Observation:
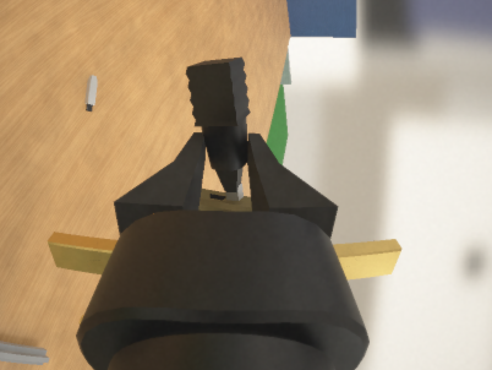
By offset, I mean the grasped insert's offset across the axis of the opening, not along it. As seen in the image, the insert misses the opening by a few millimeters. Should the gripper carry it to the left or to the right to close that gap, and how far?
To the left, 9.7 mm

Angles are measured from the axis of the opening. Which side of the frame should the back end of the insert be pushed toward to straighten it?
Right
